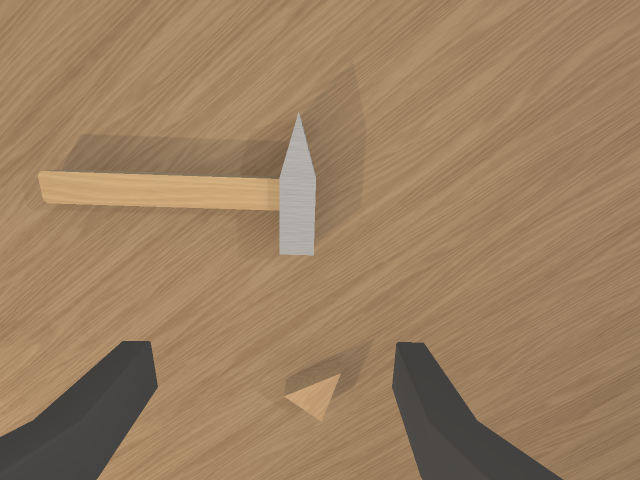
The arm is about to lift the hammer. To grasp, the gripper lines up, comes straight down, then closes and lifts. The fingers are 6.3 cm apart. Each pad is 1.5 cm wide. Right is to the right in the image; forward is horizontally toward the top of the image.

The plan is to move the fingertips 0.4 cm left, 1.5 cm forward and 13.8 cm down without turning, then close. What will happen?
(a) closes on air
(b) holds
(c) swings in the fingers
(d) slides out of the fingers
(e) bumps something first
e

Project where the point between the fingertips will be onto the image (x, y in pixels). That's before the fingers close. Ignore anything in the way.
(293, 210)

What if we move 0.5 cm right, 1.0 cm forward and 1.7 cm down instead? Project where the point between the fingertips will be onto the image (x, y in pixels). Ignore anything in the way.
(297, 299)

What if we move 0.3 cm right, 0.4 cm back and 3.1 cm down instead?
(295, 316)

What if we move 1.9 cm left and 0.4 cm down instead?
(209, 355)
